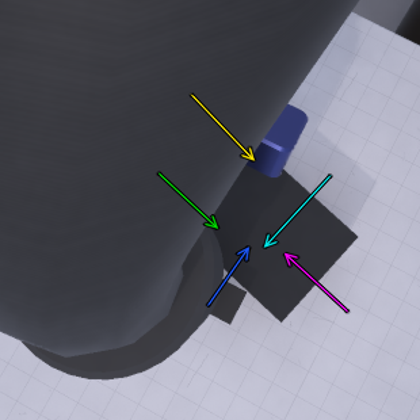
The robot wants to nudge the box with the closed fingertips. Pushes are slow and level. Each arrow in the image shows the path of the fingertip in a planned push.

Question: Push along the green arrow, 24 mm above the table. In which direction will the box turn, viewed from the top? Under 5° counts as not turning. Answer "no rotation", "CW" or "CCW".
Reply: CCW
